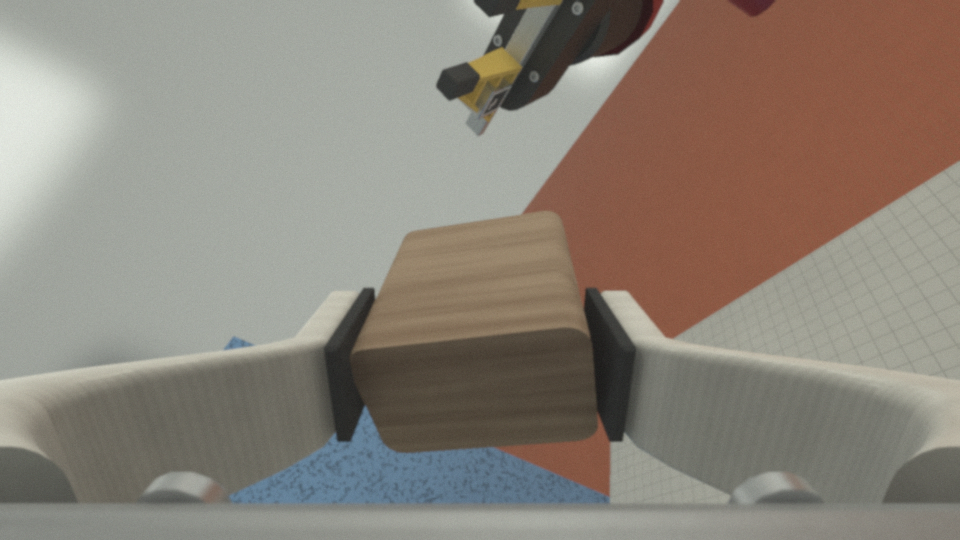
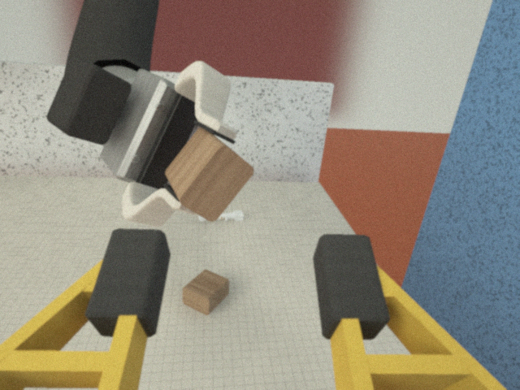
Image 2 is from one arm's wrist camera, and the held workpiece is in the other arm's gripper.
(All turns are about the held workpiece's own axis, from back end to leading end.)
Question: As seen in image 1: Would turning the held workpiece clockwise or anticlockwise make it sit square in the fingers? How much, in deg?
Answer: 11.0° clockwise
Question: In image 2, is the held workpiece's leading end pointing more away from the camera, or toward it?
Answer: toward
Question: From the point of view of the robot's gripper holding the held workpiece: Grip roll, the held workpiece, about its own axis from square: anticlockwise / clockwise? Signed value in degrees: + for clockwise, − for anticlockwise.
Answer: -11.0
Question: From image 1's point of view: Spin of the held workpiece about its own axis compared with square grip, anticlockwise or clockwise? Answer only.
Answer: anticlockwise
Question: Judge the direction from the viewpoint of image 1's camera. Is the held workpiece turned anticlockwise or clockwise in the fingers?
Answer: anticlockwise
